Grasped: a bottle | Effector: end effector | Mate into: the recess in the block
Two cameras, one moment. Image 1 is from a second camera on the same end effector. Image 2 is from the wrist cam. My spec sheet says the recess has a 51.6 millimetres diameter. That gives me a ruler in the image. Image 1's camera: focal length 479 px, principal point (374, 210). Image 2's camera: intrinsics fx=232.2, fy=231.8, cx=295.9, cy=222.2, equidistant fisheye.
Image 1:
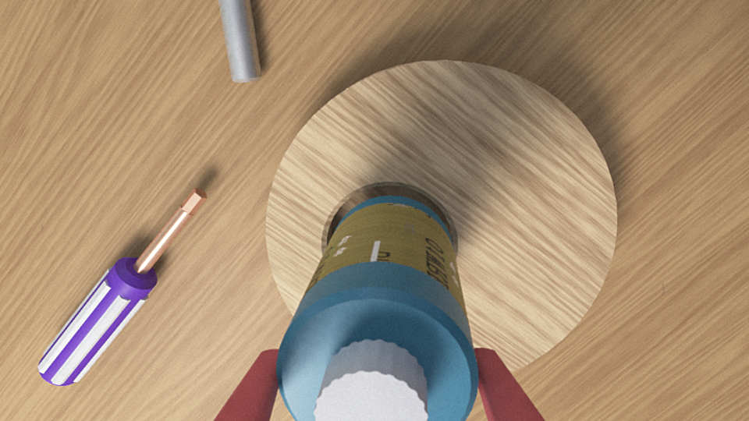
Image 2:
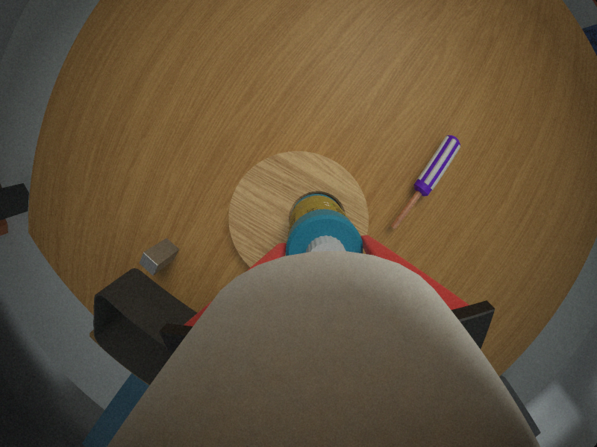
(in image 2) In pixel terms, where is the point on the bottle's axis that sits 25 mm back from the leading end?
(318, 226)
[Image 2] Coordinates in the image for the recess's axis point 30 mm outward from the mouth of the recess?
(318, 228)
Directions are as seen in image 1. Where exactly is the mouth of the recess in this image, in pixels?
(389, 247)
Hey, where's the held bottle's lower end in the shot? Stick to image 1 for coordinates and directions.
(391, 252)
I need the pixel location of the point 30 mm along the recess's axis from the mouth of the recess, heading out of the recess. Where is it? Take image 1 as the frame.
(388, 281)
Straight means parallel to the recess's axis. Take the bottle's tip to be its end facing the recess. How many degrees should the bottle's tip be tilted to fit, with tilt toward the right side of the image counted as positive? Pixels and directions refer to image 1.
-2°
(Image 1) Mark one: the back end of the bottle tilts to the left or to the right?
left
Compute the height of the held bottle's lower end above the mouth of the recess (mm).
1
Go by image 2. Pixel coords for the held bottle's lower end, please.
(316, 218)
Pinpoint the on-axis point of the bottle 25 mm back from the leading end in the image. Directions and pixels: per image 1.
(388, 278)
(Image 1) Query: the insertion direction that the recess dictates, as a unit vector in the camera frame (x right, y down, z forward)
[0.04, -0.31, 0.95]
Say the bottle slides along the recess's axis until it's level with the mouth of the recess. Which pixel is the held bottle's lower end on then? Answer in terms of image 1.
(391, 251)
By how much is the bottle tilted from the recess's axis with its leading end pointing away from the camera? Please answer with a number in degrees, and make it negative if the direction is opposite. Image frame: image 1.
1
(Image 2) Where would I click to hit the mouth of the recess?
(317, 219)
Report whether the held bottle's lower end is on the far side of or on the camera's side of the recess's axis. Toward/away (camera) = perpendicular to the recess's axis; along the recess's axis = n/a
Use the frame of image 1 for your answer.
Far side
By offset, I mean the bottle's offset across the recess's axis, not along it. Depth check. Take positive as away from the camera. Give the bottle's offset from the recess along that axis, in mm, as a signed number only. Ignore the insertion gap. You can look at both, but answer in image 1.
+2
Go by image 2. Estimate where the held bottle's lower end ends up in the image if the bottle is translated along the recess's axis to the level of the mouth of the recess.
(316, 218)
